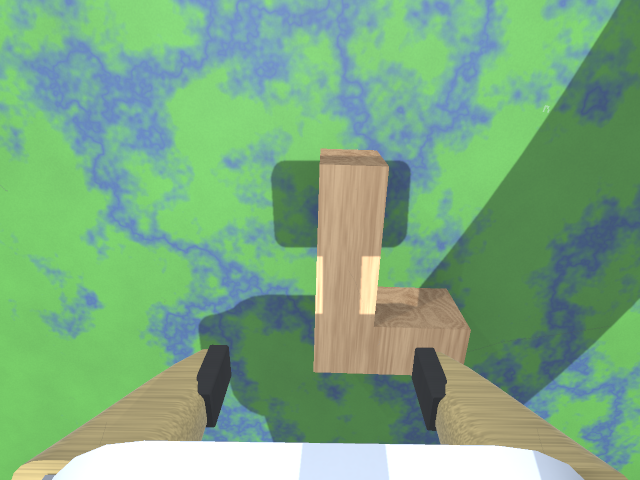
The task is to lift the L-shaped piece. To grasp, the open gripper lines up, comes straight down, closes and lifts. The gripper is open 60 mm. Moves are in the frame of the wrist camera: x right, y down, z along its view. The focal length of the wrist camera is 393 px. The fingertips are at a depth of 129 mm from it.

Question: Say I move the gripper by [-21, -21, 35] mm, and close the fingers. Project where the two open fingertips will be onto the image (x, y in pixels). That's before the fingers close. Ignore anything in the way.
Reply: [198, 285] and [341, 287]

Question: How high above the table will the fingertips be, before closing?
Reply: 22 mm

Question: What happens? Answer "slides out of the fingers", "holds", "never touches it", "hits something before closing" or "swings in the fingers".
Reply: hits something before closing
